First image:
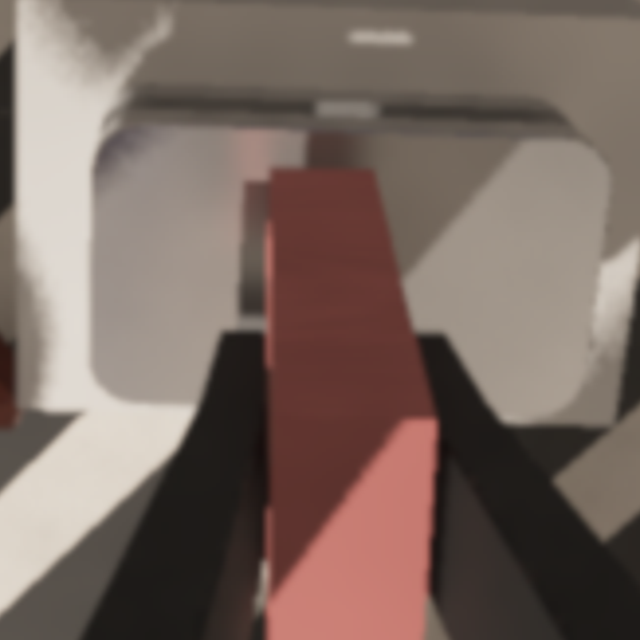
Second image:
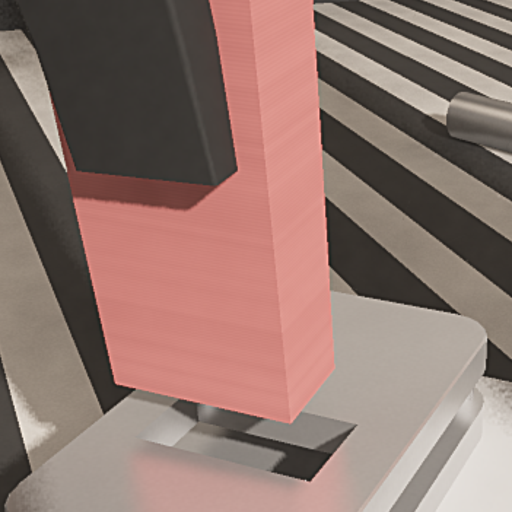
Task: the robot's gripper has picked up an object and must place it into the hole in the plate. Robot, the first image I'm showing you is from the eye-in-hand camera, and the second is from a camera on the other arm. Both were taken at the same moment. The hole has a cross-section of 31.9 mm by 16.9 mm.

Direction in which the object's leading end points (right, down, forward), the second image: [-0.01, 0.80, 0.60]

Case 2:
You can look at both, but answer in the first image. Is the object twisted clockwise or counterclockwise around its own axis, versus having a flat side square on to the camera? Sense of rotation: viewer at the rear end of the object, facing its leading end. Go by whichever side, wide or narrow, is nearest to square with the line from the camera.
Clockwise

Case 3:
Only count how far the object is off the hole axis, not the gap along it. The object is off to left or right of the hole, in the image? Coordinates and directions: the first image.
Right
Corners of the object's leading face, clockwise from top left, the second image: (115, 383), (170, 333), (334, 368), (290, 423)
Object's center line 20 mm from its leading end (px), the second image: (210, 266)
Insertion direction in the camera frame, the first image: [-0.02, -0.26, 0.97]
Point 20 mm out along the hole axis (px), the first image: (298, 328)
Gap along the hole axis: 0.007 m

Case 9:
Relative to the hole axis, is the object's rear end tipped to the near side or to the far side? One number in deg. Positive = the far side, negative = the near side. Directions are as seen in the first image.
0.7

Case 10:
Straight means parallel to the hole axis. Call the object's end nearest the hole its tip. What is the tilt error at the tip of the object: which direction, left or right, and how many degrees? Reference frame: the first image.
Right, 2.8°

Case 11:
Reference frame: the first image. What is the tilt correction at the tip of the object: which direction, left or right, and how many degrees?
Left, 2.8°
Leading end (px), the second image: (226, 375)
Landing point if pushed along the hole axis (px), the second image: (231, 412)
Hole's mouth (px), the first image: (289, 271)
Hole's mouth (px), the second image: (247, 430)

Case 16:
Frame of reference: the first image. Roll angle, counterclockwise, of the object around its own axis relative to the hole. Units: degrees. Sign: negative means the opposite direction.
2.2

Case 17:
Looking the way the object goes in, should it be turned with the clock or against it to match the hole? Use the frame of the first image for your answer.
With it
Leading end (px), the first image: (319, 260)
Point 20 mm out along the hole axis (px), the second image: (234, 322)
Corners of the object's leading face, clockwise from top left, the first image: (268, 167), (374, 168), (367, 348), (266, 346)
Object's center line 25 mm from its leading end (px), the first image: (327, 339)

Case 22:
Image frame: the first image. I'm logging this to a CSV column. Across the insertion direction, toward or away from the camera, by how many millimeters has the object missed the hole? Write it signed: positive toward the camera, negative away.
4

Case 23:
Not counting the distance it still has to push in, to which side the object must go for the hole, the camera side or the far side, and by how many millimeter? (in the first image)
To the far side, 4 mm.
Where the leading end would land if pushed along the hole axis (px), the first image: (315, 241)
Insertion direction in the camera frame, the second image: [-0.01, 0.83, 0.56]
